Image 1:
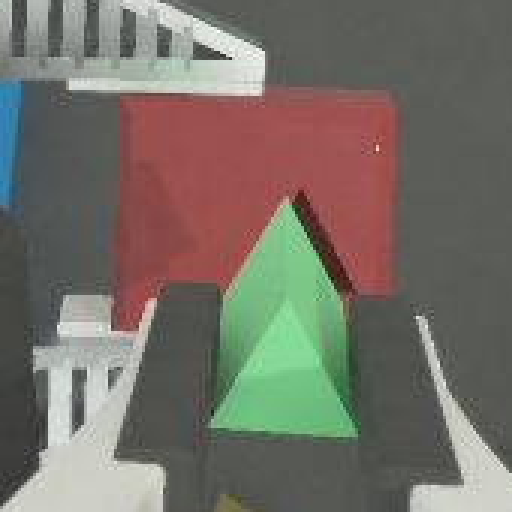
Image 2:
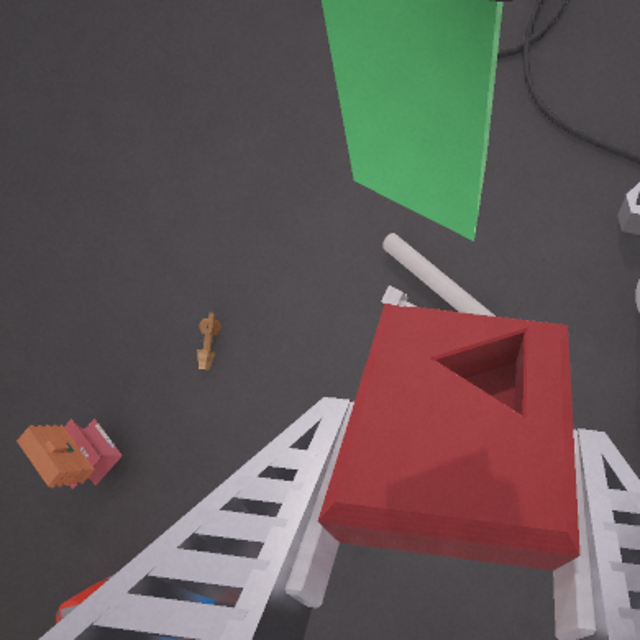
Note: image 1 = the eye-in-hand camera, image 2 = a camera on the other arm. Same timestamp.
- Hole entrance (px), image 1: (299, 257)
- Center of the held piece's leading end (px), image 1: (283, 264)
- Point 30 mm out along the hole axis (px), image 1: (303, 341)
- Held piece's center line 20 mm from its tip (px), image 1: (284, 331)
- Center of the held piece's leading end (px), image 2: (438, 190)
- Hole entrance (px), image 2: (494, 365)
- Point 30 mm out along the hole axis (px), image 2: (532, 190)
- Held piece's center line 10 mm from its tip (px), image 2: (439, 60)
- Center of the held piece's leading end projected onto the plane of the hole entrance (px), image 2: (437, 371)
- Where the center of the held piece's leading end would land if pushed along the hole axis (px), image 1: (283, 193)
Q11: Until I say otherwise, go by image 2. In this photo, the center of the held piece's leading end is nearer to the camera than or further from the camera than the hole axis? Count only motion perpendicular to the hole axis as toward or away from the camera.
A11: Nearer
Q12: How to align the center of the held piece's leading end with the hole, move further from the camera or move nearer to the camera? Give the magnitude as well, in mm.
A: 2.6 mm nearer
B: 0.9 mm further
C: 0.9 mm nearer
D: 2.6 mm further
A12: D
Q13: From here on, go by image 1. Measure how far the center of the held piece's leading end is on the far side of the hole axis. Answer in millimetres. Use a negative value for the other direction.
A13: -9.4
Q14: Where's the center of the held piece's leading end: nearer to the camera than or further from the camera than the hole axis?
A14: Nearer
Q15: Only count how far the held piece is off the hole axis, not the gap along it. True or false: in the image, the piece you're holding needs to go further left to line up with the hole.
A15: False
